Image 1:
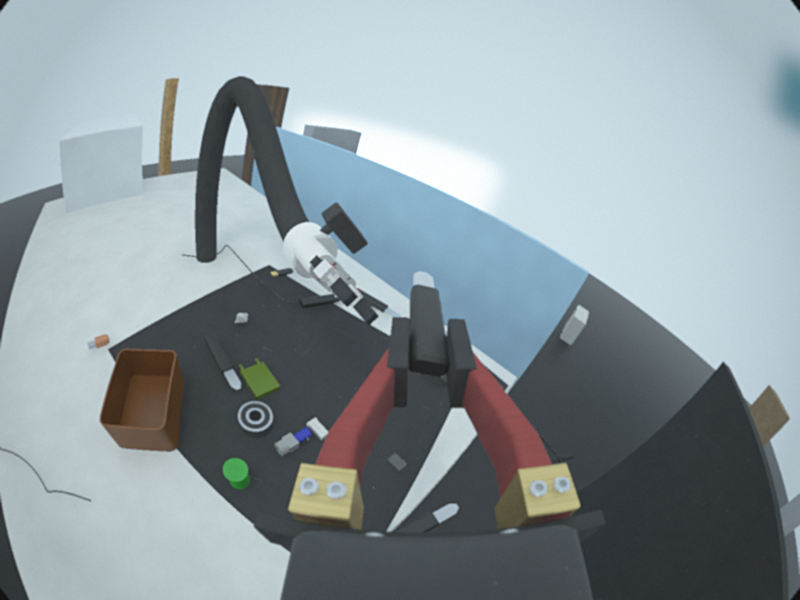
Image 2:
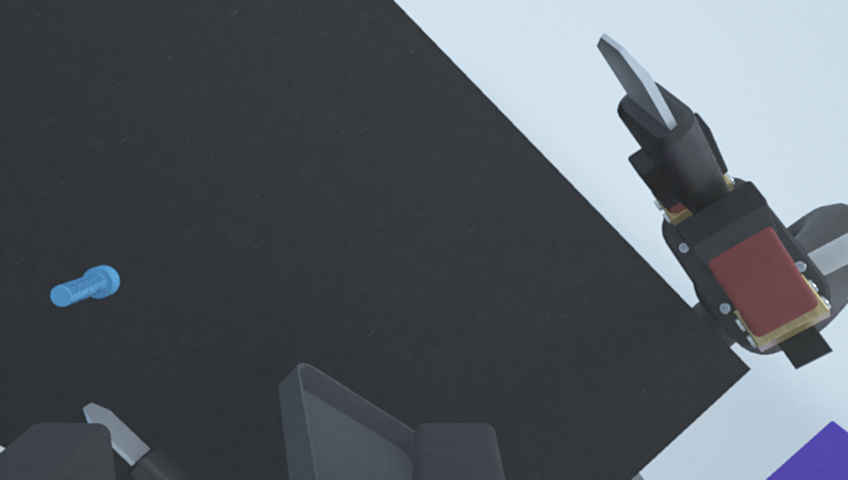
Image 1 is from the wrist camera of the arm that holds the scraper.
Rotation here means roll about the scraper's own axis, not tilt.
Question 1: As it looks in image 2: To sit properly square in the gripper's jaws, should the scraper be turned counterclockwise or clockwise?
Clockwise
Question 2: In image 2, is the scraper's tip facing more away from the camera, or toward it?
Toward
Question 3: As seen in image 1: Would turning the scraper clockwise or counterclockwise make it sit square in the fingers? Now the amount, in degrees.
Counterclockwise, 12°
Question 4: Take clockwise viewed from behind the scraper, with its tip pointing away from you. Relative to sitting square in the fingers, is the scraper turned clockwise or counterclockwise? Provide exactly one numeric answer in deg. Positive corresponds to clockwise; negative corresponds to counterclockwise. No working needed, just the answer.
12
